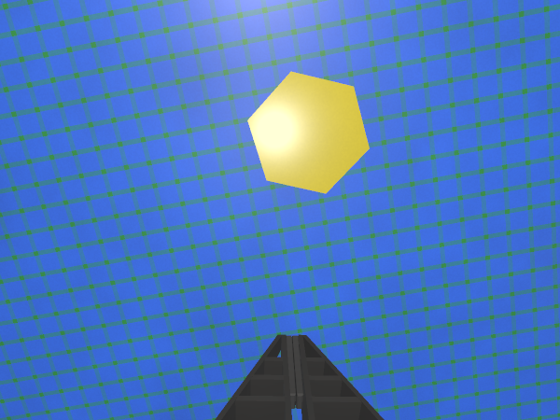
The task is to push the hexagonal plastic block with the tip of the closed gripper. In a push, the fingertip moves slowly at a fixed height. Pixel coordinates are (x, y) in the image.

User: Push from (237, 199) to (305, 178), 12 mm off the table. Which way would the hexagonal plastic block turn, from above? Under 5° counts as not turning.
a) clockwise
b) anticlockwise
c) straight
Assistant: b
